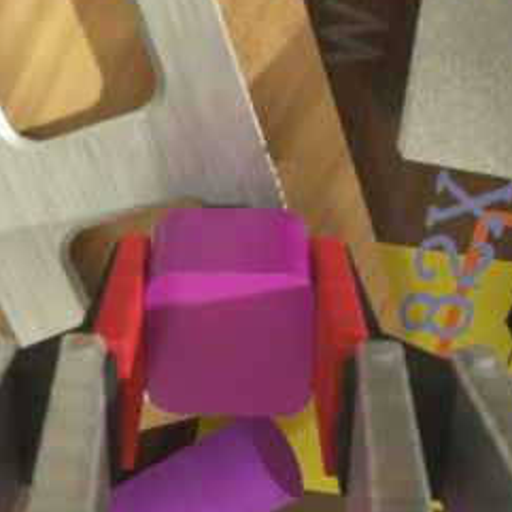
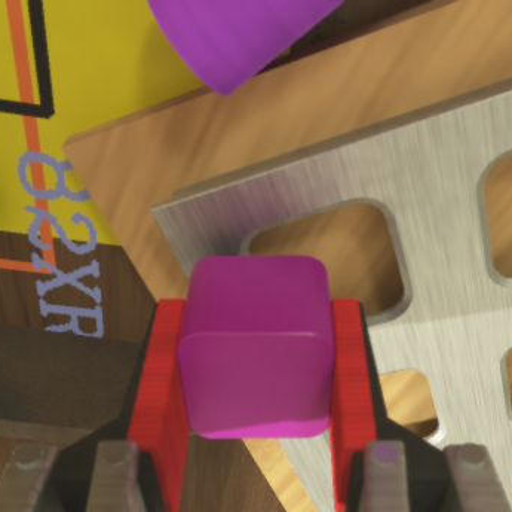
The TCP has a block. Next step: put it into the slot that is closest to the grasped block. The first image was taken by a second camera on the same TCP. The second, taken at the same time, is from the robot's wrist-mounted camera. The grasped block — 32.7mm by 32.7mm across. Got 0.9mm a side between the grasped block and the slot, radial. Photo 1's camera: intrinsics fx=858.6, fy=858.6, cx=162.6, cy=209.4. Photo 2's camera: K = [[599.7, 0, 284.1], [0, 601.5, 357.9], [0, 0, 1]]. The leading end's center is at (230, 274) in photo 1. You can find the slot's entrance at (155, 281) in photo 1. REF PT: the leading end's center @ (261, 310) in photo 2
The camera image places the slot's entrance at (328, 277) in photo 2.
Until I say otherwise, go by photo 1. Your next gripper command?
Twist the block 19 degrees counterclockwise, as seen from its rear end. Move the block 16.5 mm left and 7.2 mm farther from the camera. Then guide it straight in.
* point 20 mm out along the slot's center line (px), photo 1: (147, 329)
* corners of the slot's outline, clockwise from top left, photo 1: (58, 239), (201, 195), (250, 322), (114, 359)
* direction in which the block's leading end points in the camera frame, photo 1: [0.08, -0.44, 0.90]
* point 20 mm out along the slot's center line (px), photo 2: (333, 329)
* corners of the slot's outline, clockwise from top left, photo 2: (239, 240), (380, 197), (410, 310), (286, 342)
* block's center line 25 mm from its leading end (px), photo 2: (257, 380)
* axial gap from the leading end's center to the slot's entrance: 6.0 mm
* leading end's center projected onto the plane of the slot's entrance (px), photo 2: (261, 295)
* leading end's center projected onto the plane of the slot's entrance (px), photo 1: (230, 261)

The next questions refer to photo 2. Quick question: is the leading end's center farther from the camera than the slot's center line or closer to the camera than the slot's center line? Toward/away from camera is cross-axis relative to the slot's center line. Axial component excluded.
farther

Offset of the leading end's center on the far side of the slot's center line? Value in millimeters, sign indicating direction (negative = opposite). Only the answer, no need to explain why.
5.2

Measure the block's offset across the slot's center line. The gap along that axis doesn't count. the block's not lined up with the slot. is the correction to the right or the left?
to the right
